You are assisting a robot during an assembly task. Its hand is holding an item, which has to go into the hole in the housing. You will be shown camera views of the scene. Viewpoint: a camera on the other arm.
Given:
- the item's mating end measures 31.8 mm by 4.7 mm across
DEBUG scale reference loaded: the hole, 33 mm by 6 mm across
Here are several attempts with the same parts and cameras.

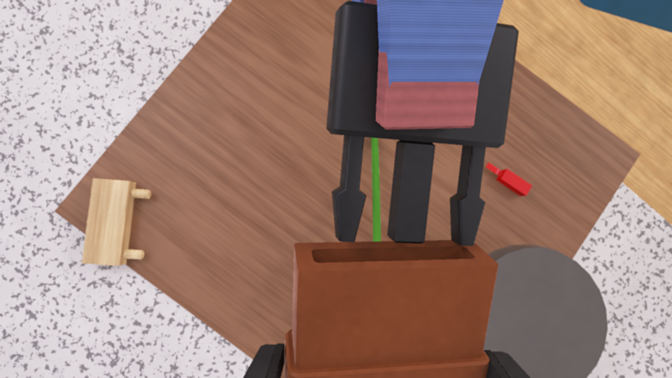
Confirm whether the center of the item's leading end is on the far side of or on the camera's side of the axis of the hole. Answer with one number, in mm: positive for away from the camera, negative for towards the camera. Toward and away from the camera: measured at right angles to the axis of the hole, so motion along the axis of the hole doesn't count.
2.5
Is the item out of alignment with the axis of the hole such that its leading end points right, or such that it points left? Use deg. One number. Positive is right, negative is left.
0
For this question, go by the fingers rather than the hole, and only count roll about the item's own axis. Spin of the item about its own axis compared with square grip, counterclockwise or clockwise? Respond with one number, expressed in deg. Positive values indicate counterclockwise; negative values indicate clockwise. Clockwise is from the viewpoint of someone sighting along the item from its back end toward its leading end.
1
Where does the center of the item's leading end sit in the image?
[405, 240]
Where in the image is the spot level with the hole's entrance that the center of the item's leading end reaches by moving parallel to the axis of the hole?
[404, 250]

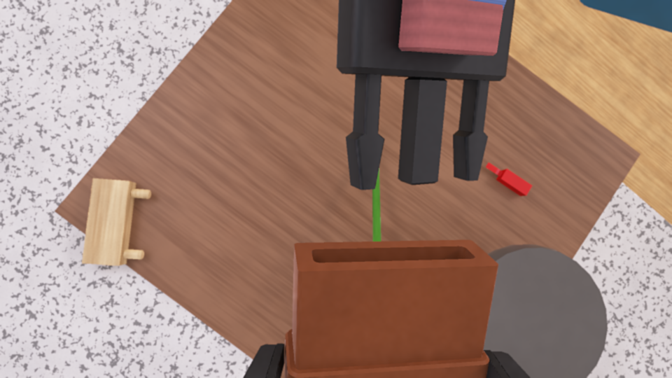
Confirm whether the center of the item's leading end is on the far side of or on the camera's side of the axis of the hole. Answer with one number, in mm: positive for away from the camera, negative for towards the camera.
4.5
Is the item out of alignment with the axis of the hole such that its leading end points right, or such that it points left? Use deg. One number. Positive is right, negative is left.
2
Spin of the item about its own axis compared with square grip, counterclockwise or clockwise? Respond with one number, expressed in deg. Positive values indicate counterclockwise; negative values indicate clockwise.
0
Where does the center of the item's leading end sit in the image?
[417, 182]
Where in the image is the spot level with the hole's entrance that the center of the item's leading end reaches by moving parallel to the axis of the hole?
[410, 246]

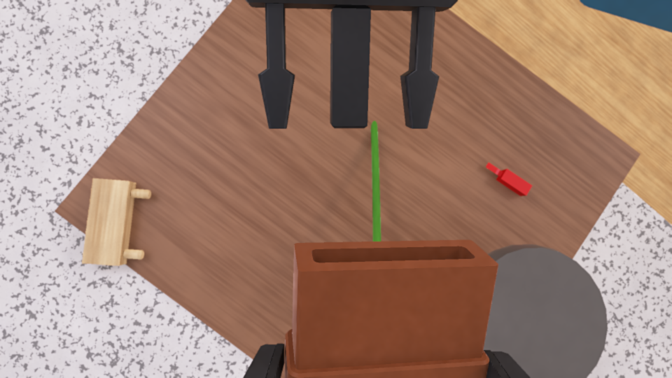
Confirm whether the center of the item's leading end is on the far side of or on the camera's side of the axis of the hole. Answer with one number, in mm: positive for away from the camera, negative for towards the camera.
-1.6
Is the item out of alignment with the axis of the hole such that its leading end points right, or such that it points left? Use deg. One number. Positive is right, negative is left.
2
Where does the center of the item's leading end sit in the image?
[348, 127]
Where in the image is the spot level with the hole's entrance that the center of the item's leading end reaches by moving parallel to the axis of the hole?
[340, 252]

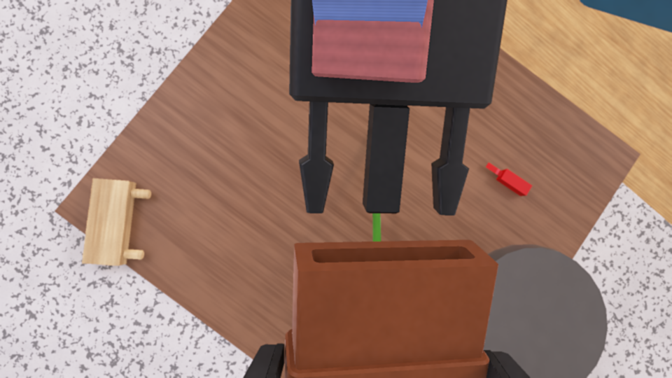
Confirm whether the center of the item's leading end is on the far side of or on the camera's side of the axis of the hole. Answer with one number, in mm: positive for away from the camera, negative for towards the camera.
-1.3
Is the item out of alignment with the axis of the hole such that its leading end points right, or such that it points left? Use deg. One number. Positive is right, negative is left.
0
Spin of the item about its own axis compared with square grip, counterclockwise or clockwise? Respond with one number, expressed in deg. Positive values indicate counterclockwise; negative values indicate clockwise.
23
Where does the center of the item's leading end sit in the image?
[380, 210]
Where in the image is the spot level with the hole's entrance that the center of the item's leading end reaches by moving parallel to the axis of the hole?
[376, 254]
